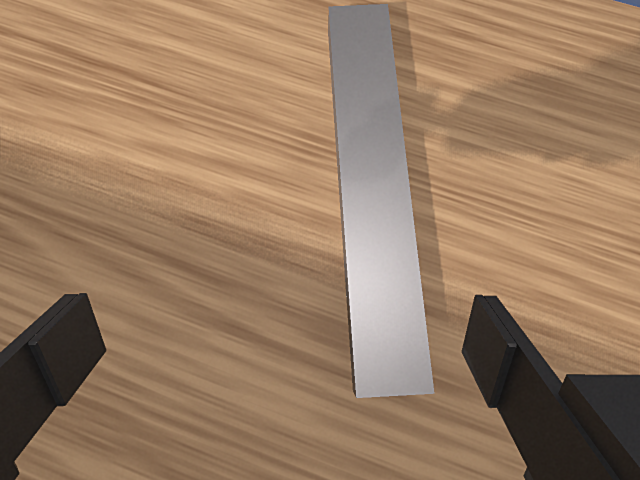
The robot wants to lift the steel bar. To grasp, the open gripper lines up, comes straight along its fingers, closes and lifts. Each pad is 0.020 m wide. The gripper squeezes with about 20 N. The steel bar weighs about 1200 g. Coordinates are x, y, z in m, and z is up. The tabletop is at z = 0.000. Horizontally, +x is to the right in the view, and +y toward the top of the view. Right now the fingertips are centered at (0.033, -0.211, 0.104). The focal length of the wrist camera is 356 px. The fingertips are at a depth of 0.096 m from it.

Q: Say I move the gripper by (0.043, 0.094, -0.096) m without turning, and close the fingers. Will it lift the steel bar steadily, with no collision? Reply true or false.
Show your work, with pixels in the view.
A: Open fingertips: (292, 161) and (459, 162)
Their height above the table: 0.008 m
Way in: clear.
The fingers overlap it by 0.022 m from their tips.
Width at the pads: 0.038 m
Once gripped, the pads press on it head-on.
Weight: about 1200 g
Center of mass: (371, 180)
The pads can hold that.
Answer: true
